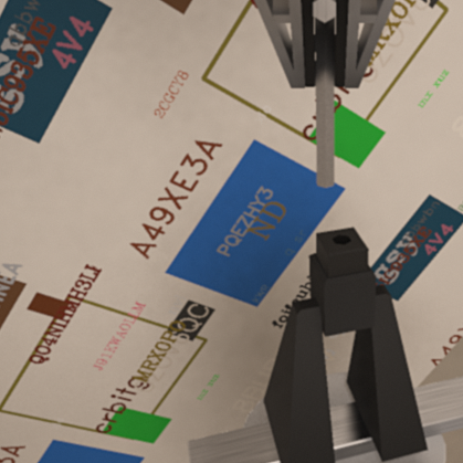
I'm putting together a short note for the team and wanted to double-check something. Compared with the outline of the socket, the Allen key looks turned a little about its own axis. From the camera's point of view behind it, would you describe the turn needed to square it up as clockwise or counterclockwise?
Counterclockwise

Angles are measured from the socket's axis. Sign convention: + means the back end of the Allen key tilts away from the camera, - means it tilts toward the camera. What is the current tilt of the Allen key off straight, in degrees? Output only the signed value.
-2

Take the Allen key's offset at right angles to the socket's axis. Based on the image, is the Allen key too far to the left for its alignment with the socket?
Yes

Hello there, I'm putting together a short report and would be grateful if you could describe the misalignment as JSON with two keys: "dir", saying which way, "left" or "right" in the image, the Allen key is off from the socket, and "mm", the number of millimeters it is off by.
{"dir": "left", "mm": 4}

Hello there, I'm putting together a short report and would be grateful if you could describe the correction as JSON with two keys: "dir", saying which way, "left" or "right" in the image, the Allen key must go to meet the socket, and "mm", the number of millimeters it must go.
{"dir": "right", "mm": 4}
